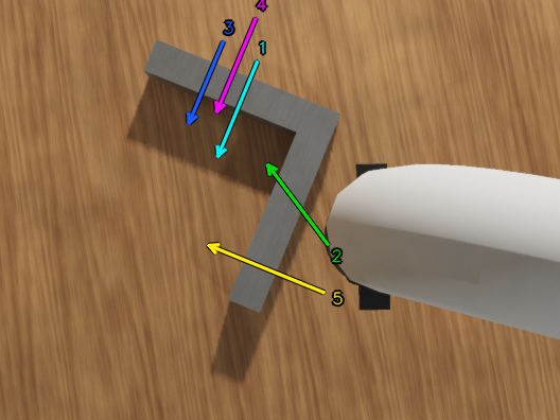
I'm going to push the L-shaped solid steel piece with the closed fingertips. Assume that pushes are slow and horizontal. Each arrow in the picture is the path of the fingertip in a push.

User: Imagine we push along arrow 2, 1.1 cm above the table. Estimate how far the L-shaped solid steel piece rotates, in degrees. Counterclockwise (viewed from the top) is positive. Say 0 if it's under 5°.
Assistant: 0
